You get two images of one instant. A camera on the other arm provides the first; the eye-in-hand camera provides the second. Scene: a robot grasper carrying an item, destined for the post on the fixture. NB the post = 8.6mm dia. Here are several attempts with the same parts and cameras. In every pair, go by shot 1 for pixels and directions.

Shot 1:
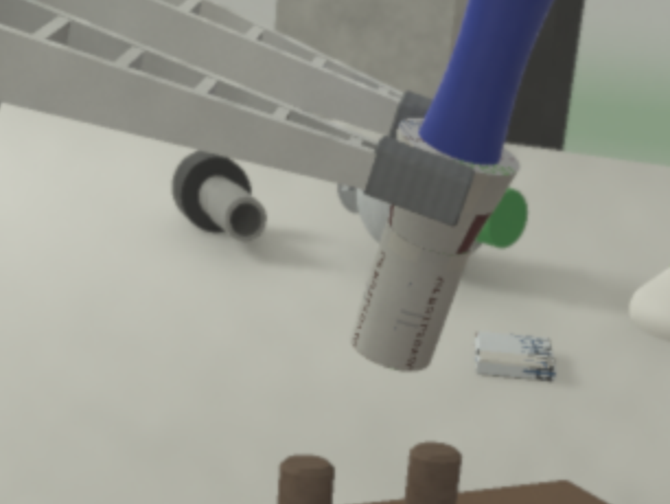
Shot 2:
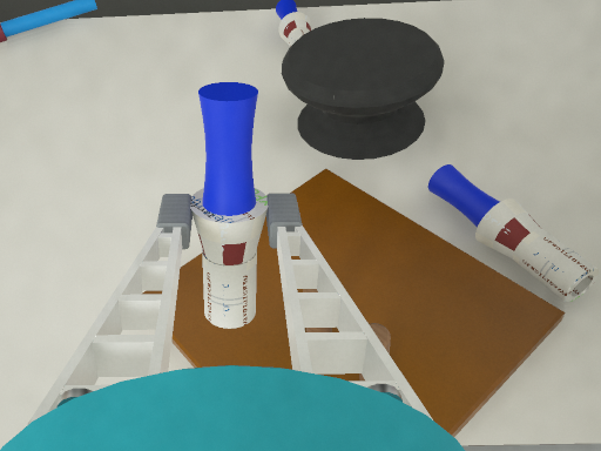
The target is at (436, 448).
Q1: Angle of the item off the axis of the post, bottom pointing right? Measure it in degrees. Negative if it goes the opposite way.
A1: -12.6

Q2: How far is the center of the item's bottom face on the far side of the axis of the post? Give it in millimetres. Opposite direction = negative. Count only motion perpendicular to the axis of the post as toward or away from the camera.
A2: 26.6

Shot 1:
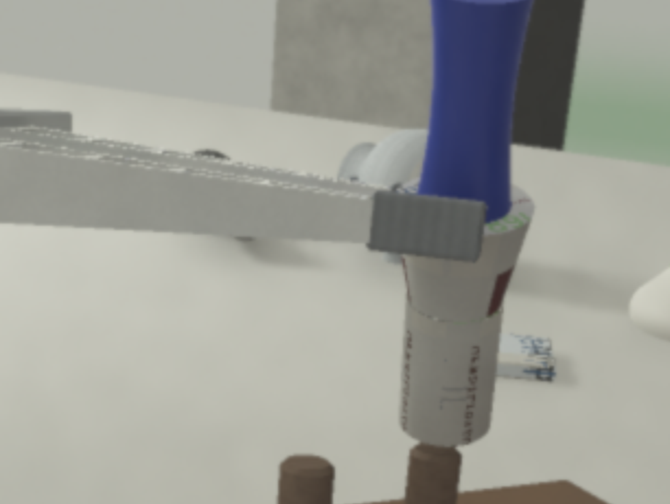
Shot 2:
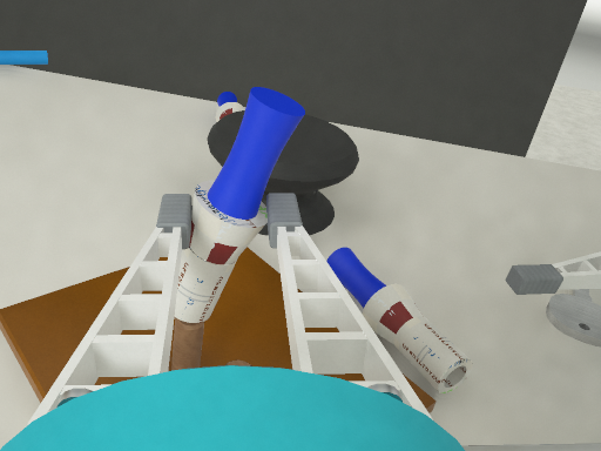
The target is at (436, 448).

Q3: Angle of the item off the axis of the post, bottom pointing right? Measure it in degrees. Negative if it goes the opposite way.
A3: 1.6

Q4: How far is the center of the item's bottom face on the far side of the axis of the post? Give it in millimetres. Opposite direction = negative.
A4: 1.1

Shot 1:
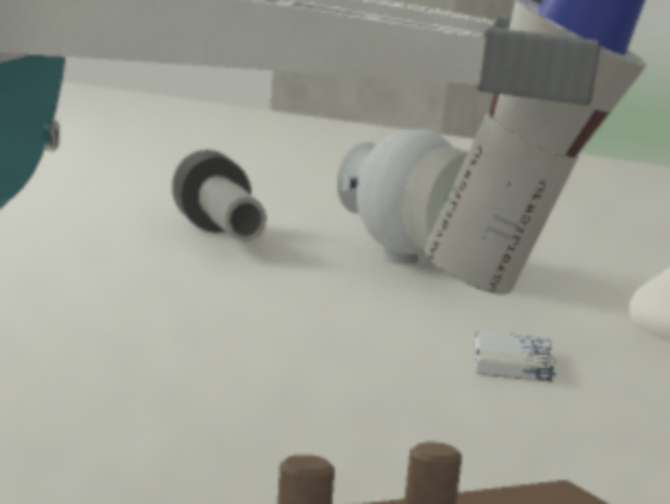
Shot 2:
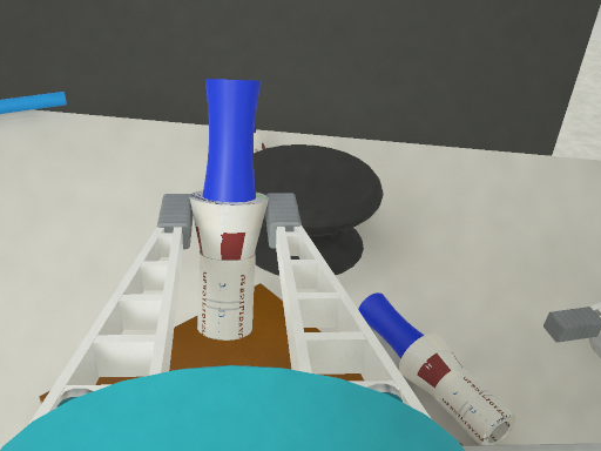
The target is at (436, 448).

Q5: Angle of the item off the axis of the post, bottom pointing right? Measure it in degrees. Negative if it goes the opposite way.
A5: -19.0

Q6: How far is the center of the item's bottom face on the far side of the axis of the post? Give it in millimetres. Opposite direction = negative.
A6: 0.4

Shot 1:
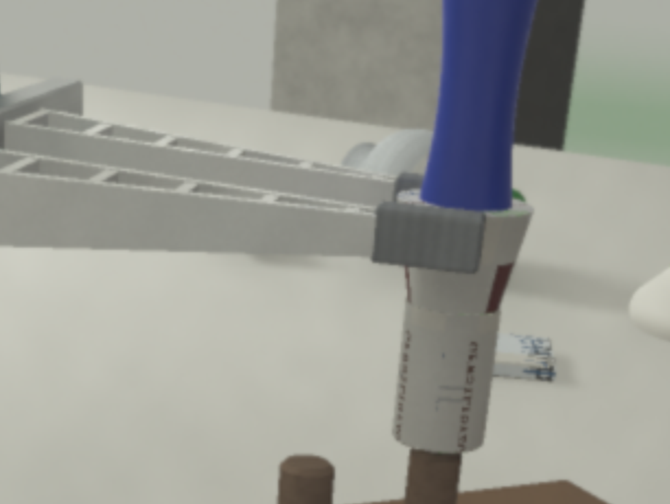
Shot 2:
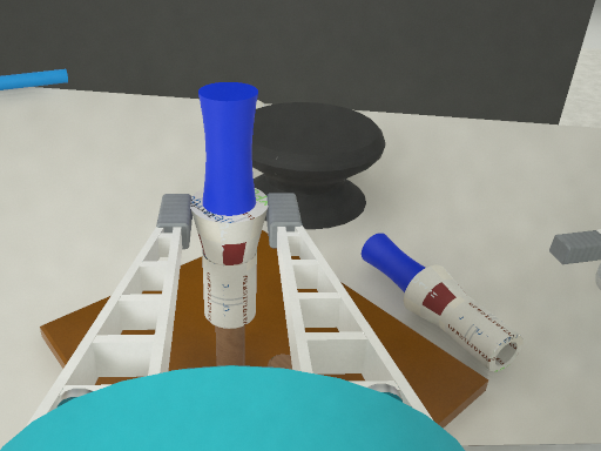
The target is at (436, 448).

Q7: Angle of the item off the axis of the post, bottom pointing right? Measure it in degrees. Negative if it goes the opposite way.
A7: 0.0

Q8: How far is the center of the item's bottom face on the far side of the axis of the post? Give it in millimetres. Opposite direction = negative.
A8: 0.0

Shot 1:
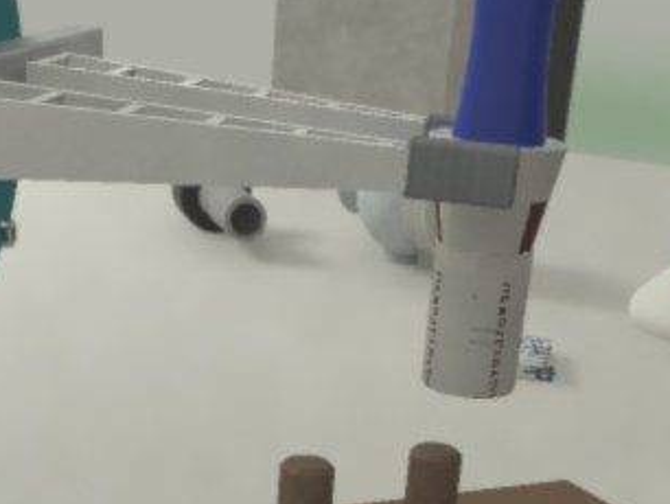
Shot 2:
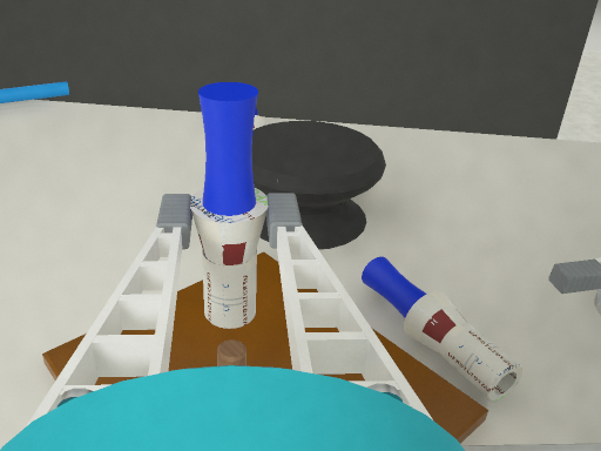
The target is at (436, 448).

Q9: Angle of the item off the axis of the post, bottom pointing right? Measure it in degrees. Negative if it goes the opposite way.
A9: 0.0
